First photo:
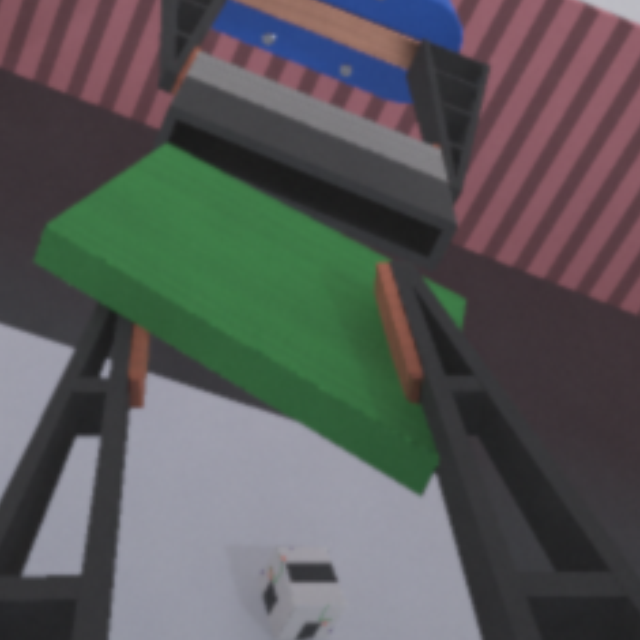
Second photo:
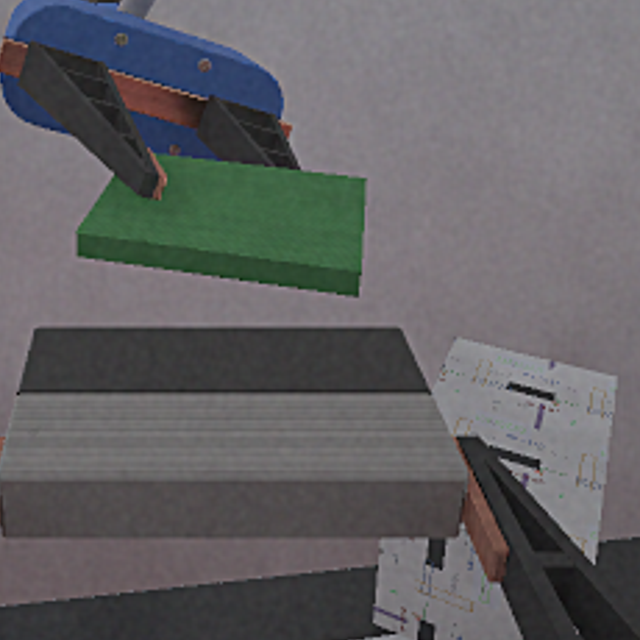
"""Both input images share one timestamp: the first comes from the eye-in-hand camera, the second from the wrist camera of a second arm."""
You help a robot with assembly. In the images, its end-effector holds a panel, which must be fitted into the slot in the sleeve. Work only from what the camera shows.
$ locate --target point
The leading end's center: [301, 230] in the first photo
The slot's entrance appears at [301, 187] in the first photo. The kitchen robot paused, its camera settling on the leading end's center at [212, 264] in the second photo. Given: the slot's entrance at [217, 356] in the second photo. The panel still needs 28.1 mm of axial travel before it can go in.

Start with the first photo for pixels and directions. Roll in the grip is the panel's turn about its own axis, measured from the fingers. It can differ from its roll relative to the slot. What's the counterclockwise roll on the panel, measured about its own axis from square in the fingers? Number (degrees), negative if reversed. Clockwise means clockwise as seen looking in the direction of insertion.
-21
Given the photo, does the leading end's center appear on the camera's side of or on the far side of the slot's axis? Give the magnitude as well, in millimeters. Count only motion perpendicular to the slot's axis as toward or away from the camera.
5.6 mm to the camera's side
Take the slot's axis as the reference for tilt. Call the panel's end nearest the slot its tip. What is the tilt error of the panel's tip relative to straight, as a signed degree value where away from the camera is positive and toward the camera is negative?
+7°
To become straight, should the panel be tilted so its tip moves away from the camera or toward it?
It should be tilted so its tip moves toward the camera.
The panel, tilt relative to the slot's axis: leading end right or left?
right
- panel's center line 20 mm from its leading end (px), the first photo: [272, 272]
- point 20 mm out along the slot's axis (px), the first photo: [295, 233]
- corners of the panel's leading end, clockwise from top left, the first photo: [167, 142], [466, 299], [451, 329], [156, 170]
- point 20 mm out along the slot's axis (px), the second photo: [212, 304]
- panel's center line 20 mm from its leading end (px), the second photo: [227, 222]
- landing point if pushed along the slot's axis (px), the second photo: [220, 332]
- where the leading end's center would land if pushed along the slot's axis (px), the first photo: [308, 167]
